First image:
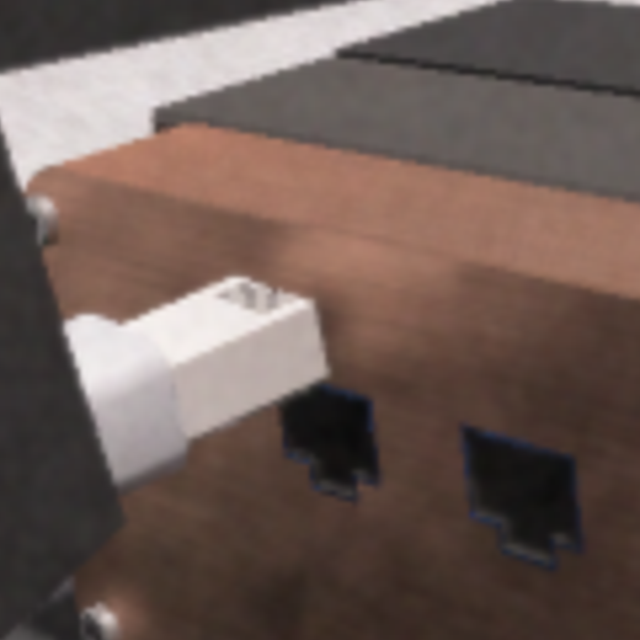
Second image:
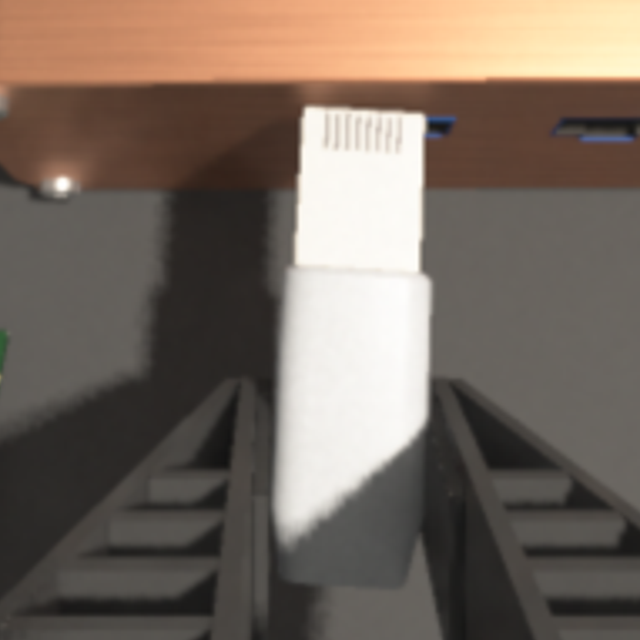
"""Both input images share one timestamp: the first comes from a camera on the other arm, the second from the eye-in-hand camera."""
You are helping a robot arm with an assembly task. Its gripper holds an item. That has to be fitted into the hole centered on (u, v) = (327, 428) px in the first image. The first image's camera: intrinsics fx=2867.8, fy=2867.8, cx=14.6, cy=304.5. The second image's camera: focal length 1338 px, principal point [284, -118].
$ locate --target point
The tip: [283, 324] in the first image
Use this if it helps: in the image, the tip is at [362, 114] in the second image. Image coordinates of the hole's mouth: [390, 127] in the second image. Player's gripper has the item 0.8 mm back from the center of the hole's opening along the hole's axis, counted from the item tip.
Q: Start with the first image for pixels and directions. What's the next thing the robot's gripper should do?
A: Swing the item's tail end 4° up in the image and 6° towards the camera, pivoting on its tip. Move the item 10 mm down in the image. Then slide it straight in.
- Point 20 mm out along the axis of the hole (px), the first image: [137, 499]
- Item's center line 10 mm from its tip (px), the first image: [187, 366]
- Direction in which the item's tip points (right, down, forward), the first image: [0.84, -0.36, 0.40]
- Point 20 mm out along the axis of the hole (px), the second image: [396, 324]
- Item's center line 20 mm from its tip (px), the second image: [352, 325]
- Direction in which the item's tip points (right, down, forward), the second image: [0.06, -0.95, 0.30]
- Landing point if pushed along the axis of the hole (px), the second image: [362, 106]
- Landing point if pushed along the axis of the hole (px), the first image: [291, 321]
